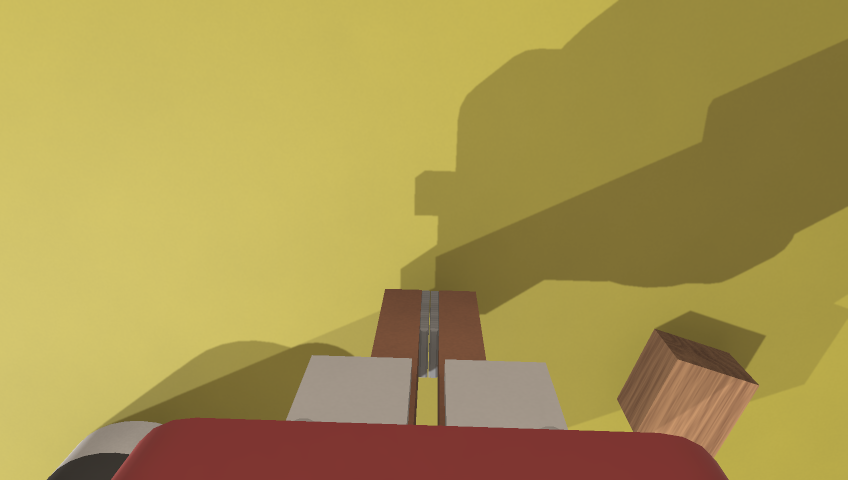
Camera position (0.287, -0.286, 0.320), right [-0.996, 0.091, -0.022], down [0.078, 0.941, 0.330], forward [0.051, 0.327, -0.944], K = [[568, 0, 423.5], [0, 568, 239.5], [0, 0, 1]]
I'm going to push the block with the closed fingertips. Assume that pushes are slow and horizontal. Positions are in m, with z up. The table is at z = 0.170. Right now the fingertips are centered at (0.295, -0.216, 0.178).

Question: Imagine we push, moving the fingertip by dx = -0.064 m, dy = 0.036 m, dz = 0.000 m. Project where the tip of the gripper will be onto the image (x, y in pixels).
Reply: (658, 405)

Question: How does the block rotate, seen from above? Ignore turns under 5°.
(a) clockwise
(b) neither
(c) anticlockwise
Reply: c

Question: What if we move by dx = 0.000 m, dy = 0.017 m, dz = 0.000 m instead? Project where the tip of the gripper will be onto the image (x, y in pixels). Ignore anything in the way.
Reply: (434, 365)
